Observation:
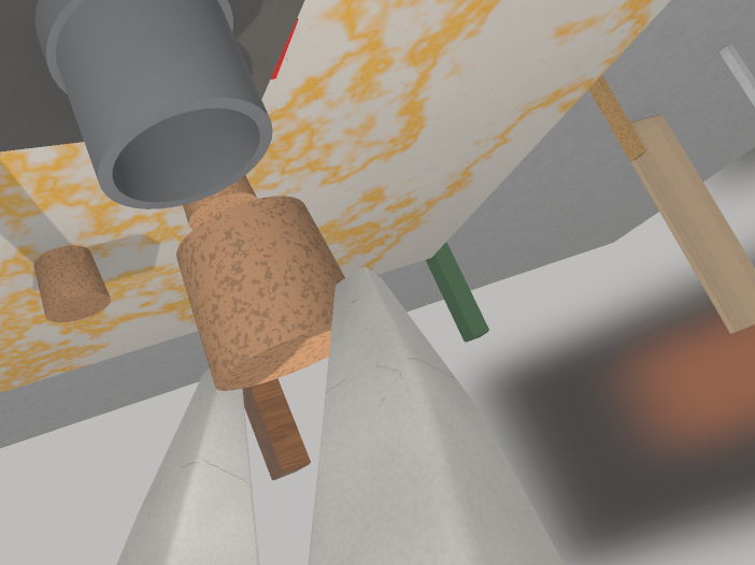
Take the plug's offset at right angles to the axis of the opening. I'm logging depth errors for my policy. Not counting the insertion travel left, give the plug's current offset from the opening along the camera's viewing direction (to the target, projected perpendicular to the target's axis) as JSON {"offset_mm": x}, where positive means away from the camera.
{"offset_mm": 6}
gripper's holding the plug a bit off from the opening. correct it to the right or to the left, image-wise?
to the left
